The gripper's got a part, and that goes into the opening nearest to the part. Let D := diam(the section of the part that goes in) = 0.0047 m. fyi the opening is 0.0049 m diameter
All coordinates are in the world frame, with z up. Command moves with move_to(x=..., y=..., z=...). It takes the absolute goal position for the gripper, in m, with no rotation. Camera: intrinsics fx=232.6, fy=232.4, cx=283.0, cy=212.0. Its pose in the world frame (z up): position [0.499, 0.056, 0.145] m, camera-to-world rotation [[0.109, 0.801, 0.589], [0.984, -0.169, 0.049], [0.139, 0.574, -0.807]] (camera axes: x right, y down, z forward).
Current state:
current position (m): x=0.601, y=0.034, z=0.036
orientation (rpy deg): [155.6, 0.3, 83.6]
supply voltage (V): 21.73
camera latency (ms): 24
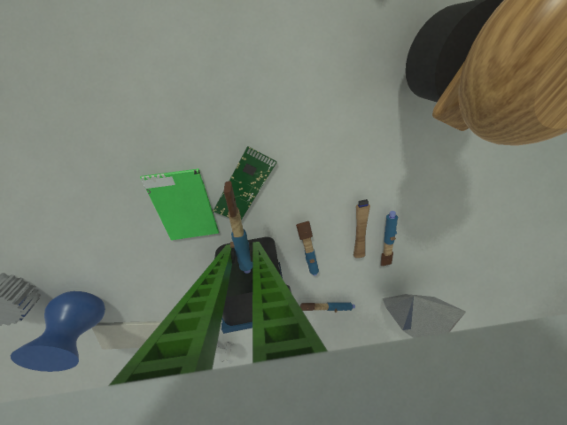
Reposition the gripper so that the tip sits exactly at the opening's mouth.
move_to(x=0.609, y=0.037, z=0.039)
